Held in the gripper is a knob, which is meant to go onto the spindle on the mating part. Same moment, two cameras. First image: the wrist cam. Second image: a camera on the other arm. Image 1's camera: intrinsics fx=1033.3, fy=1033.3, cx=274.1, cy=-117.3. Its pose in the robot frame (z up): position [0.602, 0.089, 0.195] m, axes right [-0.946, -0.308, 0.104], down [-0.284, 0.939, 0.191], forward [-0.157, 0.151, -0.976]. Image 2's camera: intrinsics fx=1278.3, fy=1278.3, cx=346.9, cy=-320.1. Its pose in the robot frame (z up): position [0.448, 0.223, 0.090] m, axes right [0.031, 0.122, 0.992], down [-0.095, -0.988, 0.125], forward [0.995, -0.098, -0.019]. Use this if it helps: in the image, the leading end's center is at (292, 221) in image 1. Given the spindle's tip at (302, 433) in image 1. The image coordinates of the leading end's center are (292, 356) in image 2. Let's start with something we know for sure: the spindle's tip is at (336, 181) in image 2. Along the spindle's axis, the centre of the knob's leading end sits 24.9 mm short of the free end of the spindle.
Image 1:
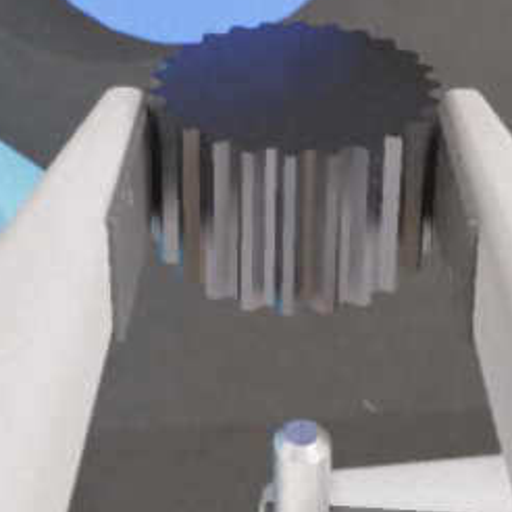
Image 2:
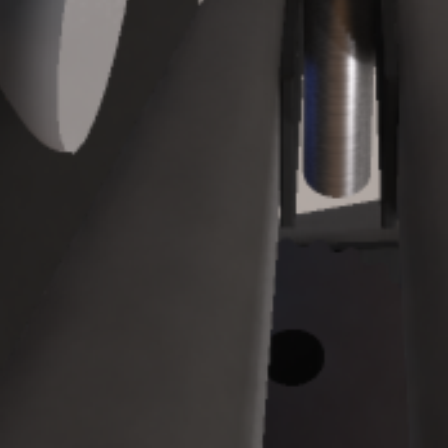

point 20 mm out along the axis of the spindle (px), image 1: (303, 283)
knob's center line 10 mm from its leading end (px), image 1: (294, 140)
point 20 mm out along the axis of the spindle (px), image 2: (334, 332)
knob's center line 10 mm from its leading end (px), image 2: (292, 424)
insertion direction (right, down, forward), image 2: [0.02, -0.91, -0.41]
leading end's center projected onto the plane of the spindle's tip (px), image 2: (292, 173)
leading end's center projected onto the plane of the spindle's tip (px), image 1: (291, 404)

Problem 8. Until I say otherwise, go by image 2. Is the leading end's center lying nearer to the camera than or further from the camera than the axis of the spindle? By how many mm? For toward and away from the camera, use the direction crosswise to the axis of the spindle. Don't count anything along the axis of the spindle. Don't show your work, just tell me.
further, 1 mm

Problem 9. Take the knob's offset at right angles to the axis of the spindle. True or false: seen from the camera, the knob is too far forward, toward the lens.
False

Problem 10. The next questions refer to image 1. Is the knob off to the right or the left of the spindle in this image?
The left

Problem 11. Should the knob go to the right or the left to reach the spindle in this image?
The right

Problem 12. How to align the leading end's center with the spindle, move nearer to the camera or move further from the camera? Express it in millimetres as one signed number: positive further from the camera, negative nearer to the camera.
-4

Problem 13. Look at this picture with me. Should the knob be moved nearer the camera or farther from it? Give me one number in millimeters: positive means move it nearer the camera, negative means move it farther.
+4 mm
